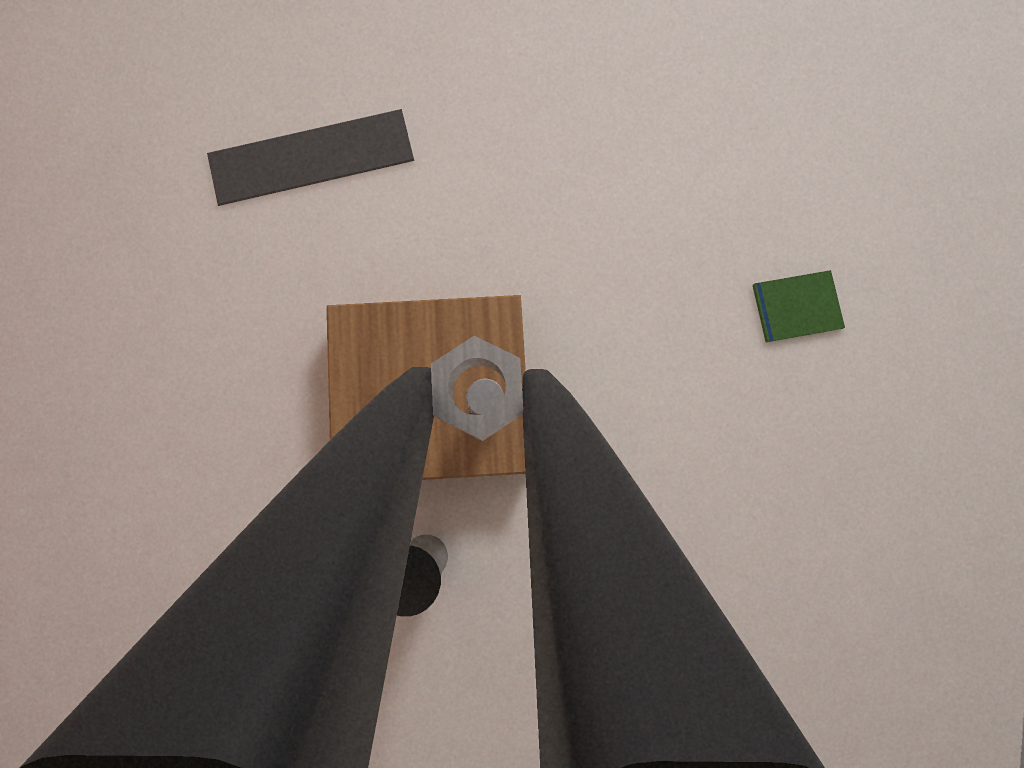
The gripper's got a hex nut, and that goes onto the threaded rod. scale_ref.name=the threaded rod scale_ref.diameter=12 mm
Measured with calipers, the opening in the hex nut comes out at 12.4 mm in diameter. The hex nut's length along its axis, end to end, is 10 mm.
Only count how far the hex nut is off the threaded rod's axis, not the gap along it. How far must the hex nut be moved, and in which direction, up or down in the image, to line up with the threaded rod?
4.6 mm up

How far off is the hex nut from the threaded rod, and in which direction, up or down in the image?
4.6 mm down

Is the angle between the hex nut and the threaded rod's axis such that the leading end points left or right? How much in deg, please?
right, 2 deg
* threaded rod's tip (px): (485, 397)
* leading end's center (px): (479, 392)
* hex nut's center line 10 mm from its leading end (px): (476, 386)
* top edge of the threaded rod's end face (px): (485, 378)
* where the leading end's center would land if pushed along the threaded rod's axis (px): (484, 412)
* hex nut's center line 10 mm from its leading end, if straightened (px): (478, 387)
